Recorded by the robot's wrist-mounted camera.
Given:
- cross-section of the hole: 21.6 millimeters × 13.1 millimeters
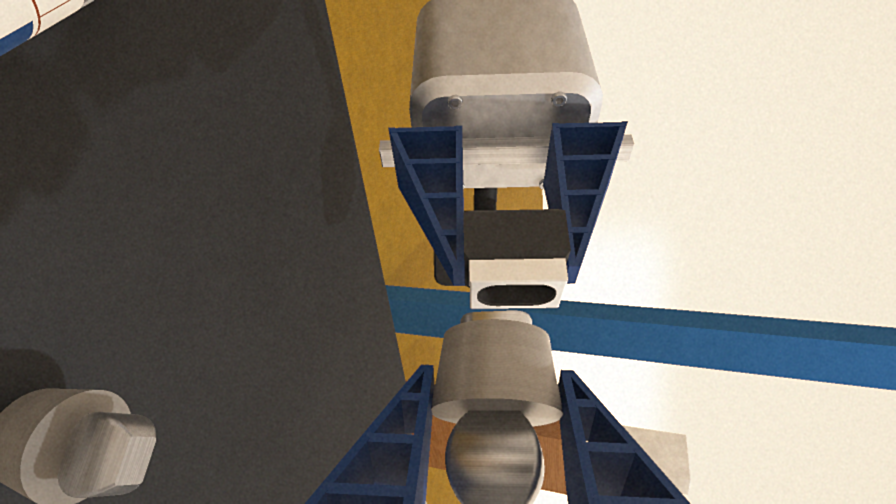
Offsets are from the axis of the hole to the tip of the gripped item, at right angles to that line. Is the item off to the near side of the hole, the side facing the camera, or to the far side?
near

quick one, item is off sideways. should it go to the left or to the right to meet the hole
to the right

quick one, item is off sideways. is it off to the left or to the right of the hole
to the left

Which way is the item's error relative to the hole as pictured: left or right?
Left

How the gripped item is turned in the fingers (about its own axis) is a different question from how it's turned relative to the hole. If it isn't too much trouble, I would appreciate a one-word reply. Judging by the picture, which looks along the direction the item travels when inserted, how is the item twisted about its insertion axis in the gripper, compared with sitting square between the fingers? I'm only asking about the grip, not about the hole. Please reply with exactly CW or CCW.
CCW

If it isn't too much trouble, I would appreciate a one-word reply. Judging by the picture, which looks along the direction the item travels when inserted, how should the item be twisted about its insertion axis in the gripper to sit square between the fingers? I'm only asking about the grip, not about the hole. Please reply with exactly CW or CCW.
CW

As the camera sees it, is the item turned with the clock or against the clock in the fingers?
against

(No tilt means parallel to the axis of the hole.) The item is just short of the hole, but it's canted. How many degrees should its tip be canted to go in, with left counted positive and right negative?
+2.5°

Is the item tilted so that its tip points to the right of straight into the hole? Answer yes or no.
yes

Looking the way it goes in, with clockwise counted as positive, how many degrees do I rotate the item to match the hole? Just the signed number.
+9.6

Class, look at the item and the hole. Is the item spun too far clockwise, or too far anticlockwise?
anticlockwise

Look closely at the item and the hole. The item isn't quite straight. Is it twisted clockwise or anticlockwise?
anticlockwise
